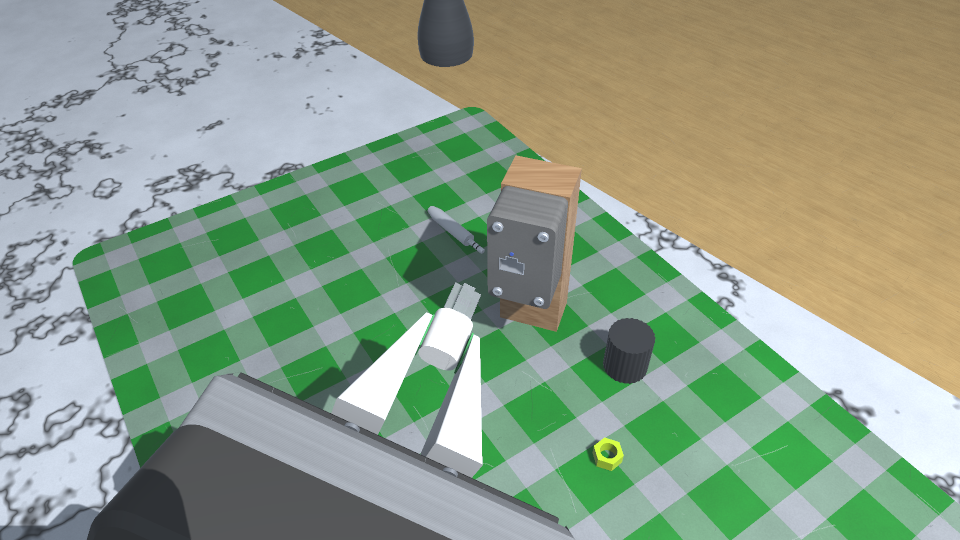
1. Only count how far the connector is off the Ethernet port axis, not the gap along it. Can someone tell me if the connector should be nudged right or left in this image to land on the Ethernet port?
It should be nudged right.

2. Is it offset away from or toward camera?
Toward

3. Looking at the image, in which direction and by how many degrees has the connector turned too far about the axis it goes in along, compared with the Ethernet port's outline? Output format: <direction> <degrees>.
clockwise 20

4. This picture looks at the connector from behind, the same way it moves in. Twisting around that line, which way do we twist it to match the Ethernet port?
Counterclockwise.

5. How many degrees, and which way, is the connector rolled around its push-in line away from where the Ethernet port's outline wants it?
20° clockwise.

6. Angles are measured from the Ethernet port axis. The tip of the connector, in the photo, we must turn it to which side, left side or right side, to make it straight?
right

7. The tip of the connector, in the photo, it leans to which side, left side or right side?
left

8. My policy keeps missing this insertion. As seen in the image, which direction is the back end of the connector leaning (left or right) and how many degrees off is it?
Right, 2 degrees
